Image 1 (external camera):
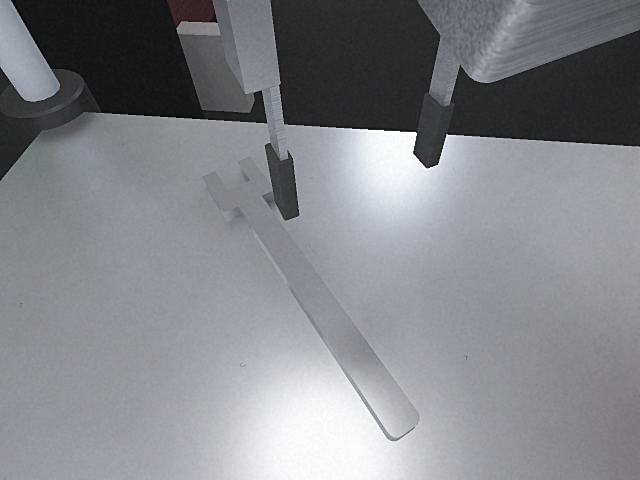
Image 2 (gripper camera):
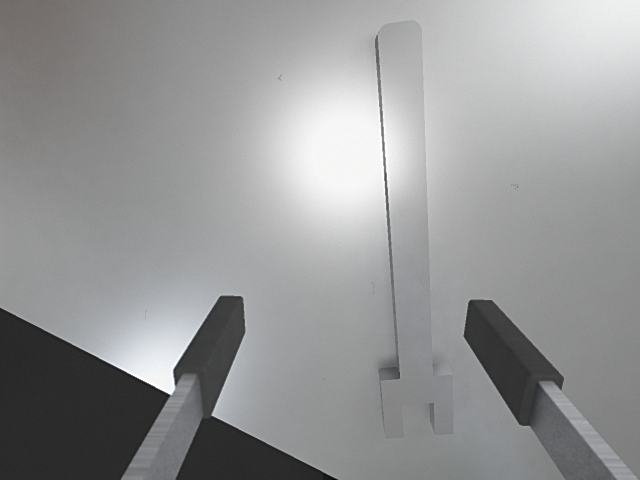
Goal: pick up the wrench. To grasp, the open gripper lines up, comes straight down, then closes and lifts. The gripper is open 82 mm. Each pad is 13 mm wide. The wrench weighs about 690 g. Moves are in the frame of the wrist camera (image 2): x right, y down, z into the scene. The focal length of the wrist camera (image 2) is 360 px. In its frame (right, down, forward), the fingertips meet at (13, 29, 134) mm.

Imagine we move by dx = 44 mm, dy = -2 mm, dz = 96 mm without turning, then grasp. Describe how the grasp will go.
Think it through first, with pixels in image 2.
Open fingertips: (344, 280) and (473, 282)
Their height above the table: 8 mm
Way in: clear.
The fingers overlap it by 5 mm from their tips.
Width at the pads: 23 mm
Once gripped, the pads press on it about 5° from head-on.
Weight: about 690 g
Center of mass: (409, 280), 1 mm horizontally from the middle of where it's gripped
The pads can hold that.
Answer: It's held firmly, and lifts cleanly.

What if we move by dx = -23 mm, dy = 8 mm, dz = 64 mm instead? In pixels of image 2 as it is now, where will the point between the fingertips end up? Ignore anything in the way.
(300, 306)

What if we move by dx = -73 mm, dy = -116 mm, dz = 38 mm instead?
(195, 57)

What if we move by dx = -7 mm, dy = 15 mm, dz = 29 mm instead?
(331, 335)
